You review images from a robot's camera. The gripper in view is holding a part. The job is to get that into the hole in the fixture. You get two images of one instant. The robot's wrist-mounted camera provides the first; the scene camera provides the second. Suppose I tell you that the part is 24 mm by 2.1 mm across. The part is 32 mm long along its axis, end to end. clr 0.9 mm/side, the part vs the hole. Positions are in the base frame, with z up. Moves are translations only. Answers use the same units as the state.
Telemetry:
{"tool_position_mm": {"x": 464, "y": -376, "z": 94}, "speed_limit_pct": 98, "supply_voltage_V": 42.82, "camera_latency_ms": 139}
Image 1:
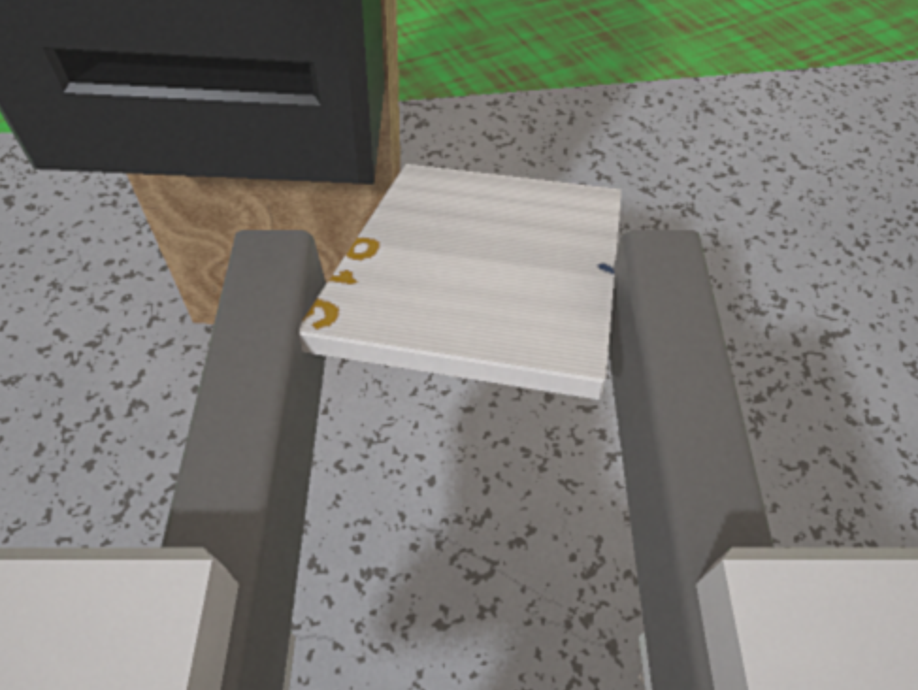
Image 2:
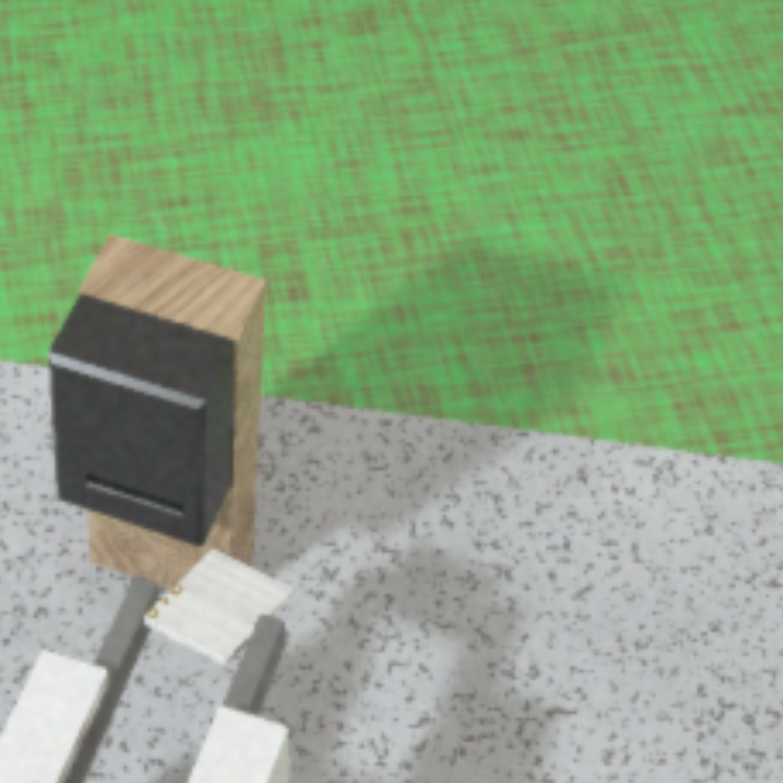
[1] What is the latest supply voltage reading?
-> 42.82 V
